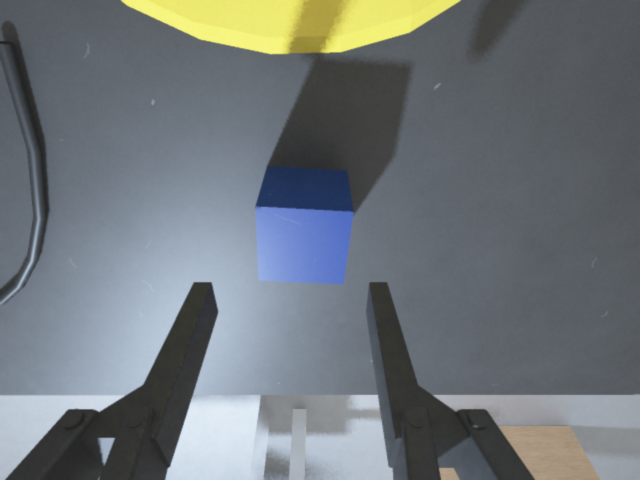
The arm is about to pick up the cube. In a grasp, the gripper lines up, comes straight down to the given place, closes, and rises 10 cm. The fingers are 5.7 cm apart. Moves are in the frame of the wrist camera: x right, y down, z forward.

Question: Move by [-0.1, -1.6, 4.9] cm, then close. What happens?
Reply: It's held firmly, and lifts cleanly.
